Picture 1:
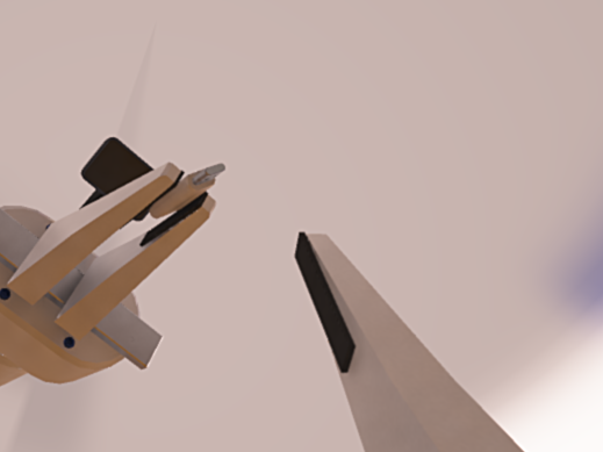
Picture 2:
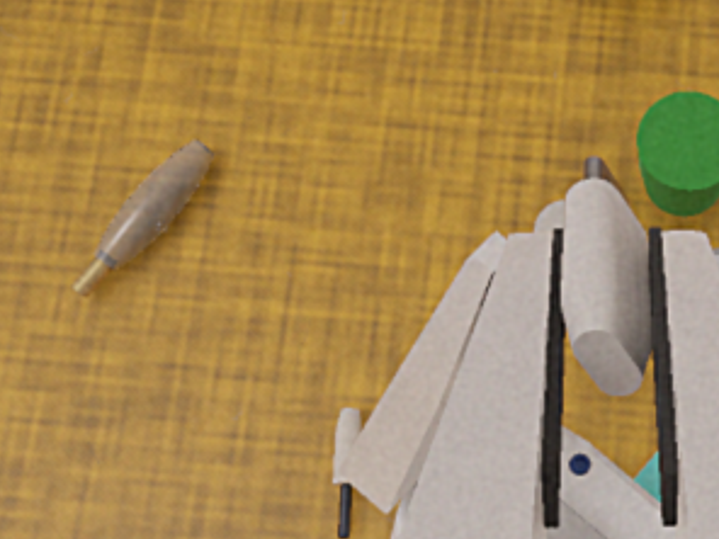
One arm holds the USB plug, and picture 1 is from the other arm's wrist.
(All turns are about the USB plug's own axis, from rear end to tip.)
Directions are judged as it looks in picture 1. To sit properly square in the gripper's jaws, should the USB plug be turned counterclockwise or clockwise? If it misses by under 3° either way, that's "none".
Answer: counterclockwise
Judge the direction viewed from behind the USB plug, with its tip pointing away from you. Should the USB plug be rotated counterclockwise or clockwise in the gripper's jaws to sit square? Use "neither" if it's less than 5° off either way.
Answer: clockwise
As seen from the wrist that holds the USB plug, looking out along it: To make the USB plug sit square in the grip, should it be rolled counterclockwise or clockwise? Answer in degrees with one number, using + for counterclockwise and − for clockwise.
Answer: -30
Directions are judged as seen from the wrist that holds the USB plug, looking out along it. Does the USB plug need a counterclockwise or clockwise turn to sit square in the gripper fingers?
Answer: clockwise
